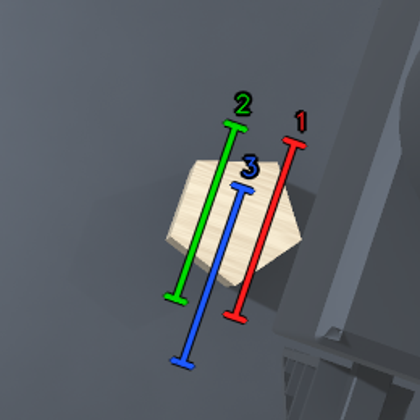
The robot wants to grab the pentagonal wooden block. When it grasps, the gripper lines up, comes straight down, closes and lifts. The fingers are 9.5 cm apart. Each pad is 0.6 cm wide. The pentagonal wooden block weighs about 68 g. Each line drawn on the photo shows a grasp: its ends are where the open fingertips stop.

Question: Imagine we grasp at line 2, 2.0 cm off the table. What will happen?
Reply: It's held firmly, and lifts cleanly.
